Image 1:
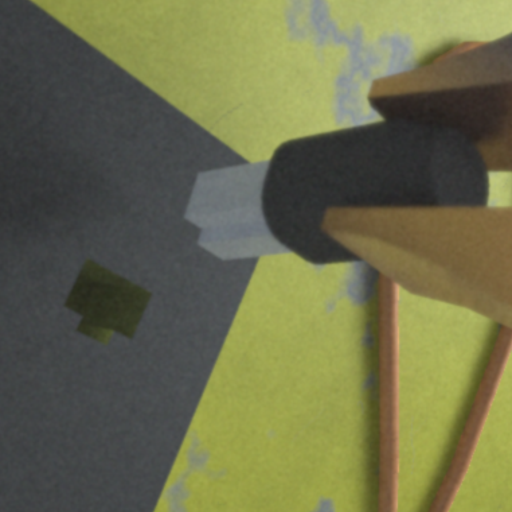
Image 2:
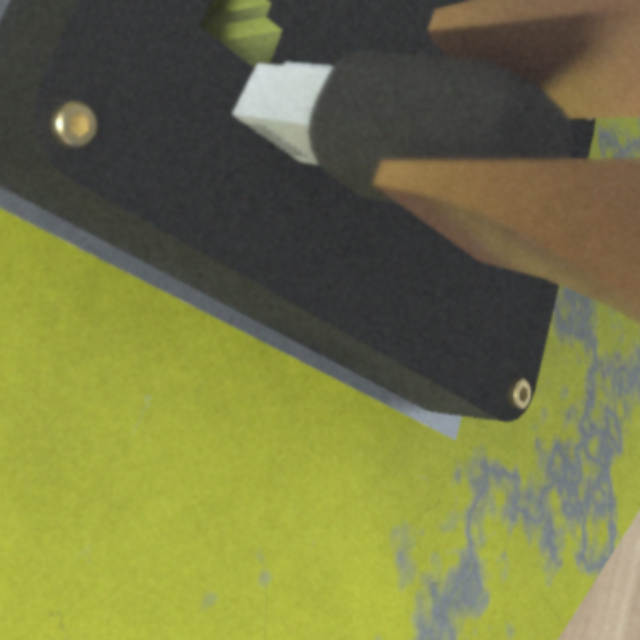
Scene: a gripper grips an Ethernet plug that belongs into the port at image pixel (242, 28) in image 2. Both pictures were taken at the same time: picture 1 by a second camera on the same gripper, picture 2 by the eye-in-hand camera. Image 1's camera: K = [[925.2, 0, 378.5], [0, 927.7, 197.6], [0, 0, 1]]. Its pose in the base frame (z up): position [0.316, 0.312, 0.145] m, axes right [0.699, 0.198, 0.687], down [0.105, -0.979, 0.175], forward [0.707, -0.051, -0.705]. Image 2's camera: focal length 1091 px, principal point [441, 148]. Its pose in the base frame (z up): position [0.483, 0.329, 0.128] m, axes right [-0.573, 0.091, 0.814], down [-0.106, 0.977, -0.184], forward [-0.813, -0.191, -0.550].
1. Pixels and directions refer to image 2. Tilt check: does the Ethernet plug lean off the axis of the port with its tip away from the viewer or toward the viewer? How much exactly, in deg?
Away, 6°
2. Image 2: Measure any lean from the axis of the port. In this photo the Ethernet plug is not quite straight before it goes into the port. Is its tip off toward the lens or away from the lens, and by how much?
Away from the lens, 6°
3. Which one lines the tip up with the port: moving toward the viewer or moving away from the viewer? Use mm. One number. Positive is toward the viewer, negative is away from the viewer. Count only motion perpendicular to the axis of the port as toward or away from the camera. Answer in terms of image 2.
-9.5
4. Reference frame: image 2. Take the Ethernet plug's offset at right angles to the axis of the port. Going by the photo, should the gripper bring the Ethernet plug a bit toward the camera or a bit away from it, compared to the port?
A bit away from the camera, 9.5 mm.
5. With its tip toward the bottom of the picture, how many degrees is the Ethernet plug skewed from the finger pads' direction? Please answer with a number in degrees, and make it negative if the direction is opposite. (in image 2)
-7
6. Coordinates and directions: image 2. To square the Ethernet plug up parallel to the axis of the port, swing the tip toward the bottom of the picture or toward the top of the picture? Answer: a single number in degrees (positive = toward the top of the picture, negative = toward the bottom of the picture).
-8
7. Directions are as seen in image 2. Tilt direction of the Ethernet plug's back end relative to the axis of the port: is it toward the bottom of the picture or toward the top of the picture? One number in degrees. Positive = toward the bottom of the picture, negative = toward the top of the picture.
8
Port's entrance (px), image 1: [109, 299]
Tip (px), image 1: [220, 215]
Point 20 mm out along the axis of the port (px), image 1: [198, 317]
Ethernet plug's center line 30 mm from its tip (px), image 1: [400, 189]
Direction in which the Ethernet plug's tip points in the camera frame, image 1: [-0.80, 0.11, 0.59]
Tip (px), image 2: [278, 113]
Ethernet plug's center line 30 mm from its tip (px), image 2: [467, 138]
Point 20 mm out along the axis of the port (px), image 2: [354, 8]
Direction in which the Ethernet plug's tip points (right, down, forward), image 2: [-0.72, -0.10, 0.68]
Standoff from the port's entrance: 14.3 mm
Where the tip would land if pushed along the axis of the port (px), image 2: [199, 121]
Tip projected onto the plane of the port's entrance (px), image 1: [158, 210]
